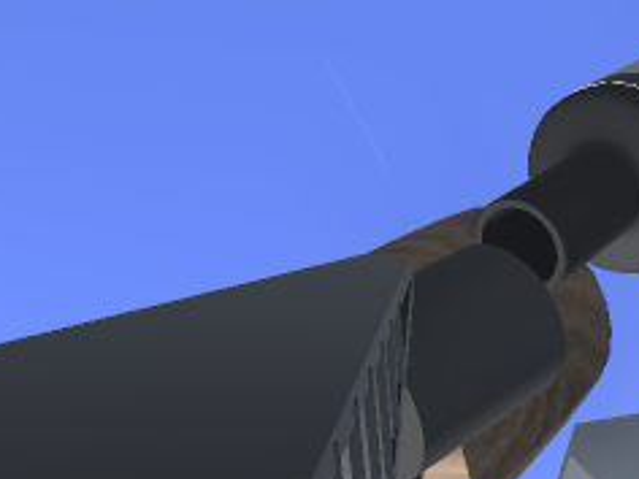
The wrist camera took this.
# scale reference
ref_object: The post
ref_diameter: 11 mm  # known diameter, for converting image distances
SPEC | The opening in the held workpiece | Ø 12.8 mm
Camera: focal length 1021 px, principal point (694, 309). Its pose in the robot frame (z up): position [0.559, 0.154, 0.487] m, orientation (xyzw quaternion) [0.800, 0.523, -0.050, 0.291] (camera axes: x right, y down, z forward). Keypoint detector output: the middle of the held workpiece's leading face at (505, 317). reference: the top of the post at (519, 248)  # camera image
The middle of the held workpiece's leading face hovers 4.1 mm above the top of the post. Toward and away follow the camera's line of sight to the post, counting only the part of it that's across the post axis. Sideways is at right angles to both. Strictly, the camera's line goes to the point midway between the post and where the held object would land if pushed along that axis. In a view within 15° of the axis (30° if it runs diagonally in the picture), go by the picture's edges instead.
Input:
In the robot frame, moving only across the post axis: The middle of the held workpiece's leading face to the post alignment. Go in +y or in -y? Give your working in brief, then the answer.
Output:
Move down in the image ≈ -4.9 mm, along [0.98, 0.18, 0.00]
Move away from the camera ≈ -3.6 mm, along [0.18, -0.98, 0.00]
y: -4.9 × 0.18 + -3.6 × -0.98 = 2.6 mm
So: +y
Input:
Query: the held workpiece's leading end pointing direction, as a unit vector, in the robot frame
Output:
[0.07, 0.18, -0.98]
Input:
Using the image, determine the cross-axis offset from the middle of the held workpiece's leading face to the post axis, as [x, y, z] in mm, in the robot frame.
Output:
[-5.4, 2.6, 0.0]
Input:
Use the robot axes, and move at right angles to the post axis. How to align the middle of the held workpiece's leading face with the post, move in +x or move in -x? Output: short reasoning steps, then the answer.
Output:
Move down in the image ≈ -4.9 mm, along [0.98, 0.18, 0.00]
Move away from the camera ≈ -3.6 mm, along [0.18, -0.98, 0.00]
x: -4.9 × 0.98 + -3.6 × 0.18 = -5.4 mm
So: -x
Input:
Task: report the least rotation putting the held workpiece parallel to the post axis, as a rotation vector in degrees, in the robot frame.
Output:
[-10, 4, 0]
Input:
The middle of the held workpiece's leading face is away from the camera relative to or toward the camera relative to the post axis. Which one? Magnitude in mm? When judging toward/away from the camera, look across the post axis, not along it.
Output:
3.6 mm away
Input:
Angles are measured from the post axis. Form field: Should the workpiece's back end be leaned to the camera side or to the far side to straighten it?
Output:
The back end should be leaned 10° to the camera side.
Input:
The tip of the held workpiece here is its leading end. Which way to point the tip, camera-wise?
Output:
Away from the camera.
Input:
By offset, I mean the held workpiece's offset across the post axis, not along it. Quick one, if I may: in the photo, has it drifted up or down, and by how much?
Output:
Down, 4.9 mm
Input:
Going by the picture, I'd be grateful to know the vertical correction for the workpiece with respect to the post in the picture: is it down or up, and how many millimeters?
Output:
Up, 4.9 mm
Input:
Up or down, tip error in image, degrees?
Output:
Down 6°
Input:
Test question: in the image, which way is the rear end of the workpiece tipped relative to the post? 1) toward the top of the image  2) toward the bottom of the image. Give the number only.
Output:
1
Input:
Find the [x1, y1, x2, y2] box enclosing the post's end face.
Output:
[473, 198, 565, 297]
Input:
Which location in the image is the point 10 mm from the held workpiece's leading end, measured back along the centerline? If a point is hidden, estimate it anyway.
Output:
(432, 360)
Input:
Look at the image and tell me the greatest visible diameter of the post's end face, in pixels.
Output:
108
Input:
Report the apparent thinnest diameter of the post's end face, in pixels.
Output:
82
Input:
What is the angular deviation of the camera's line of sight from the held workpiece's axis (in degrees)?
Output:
52
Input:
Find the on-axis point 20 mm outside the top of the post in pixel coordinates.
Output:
(397, 332)
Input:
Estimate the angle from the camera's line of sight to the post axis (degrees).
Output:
40
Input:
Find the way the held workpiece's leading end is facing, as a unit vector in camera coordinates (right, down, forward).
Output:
[0.55, -0.40, 0.73]
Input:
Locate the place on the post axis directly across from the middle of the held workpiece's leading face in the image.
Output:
(497, 263)
